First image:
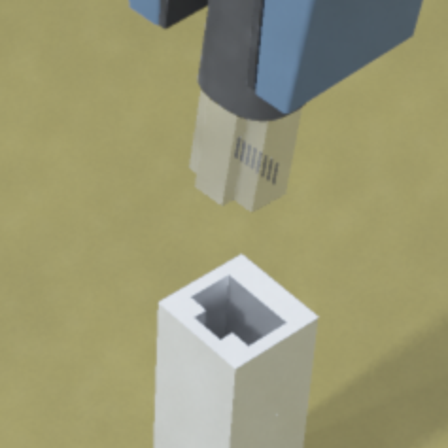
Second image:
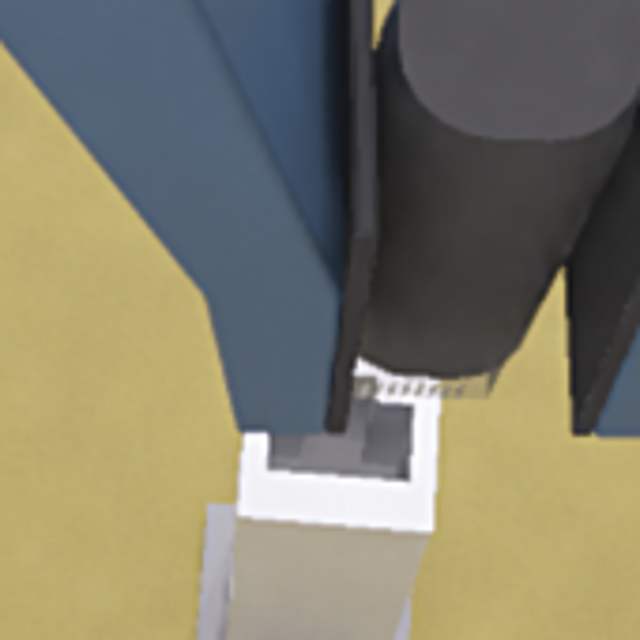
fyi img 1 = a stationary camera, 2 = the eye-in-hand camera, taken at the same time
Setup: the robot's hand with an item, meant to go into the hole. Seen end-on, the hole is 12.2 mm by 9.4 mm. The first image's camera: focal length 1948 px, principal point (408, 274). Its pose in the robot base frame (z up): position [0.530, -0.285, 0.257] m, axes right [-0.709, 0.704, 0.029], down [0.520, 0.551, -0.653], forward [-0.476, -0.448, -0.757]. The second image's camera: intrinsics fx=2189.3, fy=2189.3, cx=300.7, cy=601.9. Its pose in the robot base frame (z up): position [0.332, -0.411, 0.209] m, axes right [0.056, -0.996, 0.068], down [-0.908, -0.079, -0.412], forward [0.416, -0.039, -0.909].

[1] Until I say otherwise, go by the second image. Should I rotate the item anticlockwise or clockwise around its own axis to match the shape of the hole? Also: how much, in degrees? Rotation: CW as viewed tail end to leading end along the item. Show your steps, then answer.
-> Across its leading end, its midline runs from (331, 355) to (486, 357)
Matched to the hole, that would run from (331, 349) to (486, 362)
So it's rolled about 4° anticlockwise
So: clockwise, 4°

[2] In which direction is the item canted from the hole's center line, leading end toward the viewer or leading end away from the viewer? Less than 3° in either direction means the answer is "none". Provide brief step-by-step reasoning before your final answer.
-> If it were straight, the item would be seen about 25° from end-on
It's seen about 18° from end-on
Its tail end leans 25 - 18 = 7° toward the viewer, so its leading end points away from the viewer
So: away

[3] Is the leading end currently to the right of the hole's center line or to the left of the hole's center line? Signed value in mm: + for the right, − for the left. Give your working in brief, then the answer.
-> Leading end at (408, 356), hole at (341, 436)
Gap along the axis ≈ 20.5 mm
Pushed straight in, it lands at (382, 456)
Its miss has a component of 44.8 px to the right
Scale that way ≈ 11.98 px/mm
Offset = 44.8 / 11.98 = 3.7 mm
So: +3.7

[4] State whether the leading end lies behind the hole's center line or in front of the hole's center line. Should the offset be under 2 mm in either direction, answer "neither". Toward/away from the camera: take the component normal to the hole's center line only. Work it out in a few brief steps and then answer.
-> The second image: leading end at (408, 356), hole at (341, 436)
The first image: leading end at (237, 182), hole at (238, 309)
Let g be the gap along the axis, d the offset away from the second image's camera, and s the offset to the right in the second image
s ≈ 3.7 mm
In the second image it looks 6.9 mm out along the axis: 0.38 g + 0.92 d - 0.02 s = 6.9
In the first image it looks 16.9 mm out along the axis: 0.7 g - 0.41 d + 0.58 s = 16.9
Solving: g = 20.5 mm, d = -0.9 mm
So: neither

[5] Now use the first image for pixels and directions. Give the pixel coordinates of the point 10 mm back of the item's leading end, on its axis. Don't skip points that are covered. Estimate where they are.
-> (247, 122)

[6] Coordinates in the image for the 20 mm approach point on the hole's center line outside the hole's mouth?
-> (246, 204)

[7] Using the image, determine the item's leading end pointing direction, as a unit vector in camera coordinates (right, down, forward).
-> [-0.19, 0.76, 0.62]

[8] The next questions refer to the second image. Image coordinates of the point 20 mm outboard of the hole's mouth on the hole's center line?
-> (361, 337)

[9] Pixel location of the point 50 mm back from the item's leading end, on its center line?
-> (509, 68)

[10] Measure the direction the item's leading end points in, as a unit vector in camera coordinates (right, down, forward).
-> [-0.06, 0.19, 0.98]

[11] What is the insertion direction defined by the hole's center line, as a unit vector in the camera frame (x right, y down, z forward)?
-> [-0.06, 0.30, 0.95]

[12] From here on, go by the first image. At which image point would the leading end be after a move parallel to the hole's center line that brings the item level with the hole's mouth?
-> (229, 291)

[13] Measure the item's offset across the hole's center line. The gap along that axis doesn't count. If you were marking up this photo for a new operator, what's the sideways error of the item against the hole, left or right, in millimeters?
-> Left, 1.4 mm
